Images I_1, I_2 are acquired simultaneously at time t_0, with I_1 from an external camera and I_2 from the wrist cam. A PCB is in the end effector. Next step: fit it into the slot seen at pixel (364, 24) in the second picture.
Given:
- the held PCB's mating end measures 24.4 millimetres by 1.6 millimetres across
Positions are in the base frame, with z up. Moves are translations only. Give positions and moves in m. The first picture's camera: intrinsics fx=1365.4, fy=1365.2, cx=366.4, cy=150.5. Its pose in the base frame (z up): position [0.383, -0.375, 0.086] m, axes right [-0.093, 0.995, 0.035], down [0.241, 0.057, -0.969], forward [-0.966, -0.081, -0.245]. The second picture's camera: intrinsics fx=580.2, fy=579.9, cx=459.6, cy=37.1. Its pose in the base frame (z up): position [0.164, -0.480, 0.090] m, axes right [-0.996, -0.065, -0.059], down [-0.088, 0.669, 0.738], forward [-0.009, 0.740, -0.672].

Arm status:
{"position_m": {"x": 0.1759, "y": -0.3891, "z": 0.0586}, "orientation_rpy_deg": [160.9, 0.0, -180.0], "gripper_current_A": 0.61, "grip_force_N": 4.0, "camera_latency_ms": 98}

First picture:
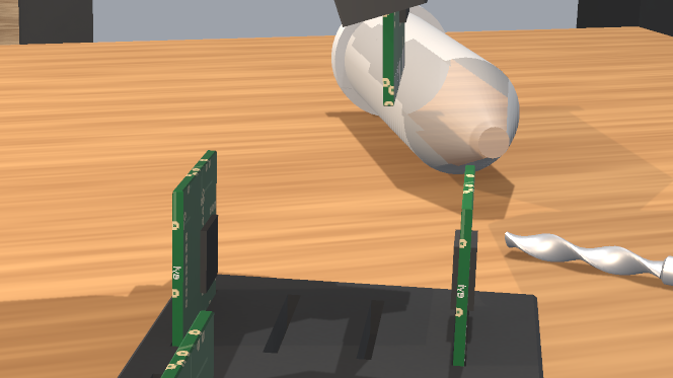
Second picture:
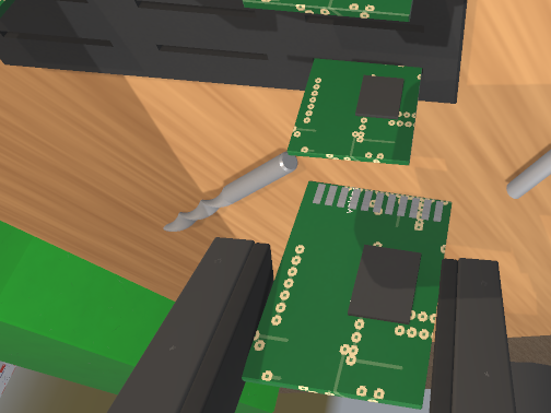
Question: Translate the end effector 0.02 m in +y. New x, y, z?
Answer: {"x": 0.1759, "y": -0.3691, "z": 0.0586}
